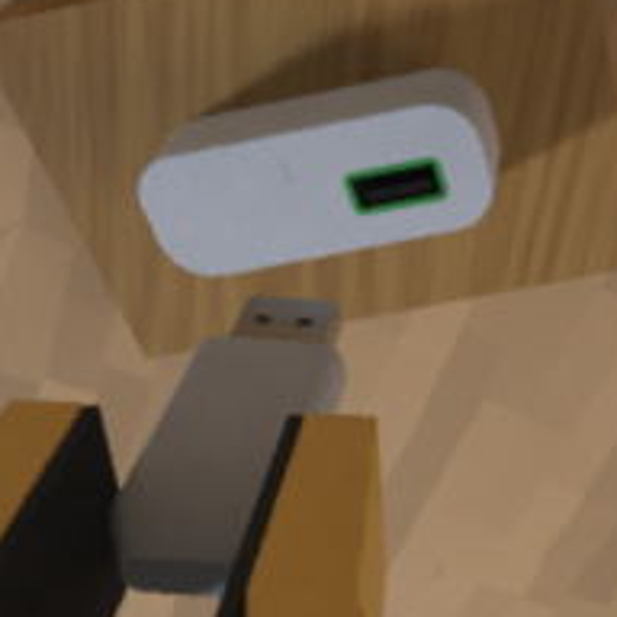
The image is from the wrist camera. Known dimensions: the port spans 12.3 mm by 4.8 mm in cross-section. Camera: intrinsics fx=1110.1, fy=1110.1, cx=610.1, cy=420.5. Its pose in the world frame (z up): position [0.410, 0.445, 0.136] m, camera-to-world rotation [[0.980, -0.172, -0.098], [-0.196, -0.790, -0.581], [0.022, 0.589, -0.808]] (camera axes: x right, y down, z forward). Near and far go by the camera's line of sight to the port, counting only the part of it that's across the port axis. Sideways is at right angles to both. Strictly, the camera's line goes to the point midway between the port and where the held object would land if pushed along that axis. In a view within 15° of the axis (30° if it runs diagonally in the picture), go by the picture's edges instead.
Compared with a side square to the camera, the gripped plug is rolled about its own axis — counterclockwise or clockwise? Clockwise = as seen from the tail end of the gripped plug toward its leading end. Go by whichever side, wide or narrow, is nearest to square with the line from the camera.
Counterclockwise

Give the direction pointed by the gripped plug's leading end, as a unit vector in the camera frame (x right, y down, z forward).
[0.01, -0.62, 0.79]

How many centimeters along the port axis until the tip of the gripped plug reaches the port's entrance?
1.90 cm

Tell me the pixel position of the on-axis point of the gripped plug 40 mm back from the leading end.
(206, 518)

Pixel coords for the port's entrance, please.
(396, 186)

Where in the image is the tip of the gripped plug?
(296, 311)

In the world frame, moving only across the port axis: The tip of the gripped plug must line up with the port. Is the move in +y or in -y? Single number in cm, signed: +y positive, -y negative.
0.67

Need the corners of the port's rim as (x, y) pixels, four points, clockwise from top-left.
(349, 179), (433, 162), (442, 193), (360, 210)

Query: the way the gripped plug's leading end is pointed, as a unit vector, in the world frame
[0.04, 0.03, -1.00]

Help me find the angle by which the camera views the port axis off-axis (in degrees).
26 deg

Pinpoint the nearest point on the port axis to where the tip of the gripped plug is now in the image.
(376, 248)

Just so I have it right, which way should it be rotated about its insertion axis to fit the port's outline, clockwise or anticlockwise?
Anticlockwise

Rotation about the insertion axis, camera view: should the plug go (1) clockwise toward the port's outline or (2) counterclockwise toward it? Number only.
2

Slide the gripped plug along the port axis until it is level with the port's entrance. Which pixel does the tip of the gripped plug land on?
(322, 246)

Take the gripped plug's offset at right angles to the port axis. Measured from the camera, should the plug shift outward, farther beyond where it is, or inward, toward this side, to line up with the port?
Inward

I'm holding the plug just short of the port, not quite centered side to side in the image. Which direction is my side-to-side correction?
Rightward.

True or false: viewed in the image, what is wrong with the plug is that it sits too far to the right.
False

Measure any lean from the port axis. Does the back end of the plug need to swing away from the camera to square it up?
No

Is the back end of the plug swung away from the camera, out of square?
Yes

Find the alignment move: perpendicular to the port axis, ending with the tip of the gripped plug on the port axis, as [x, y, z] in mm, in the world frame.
[13.4, 6.7, 0.0]

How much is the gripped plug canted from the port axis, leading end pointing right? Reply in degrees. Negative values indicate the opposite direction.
1
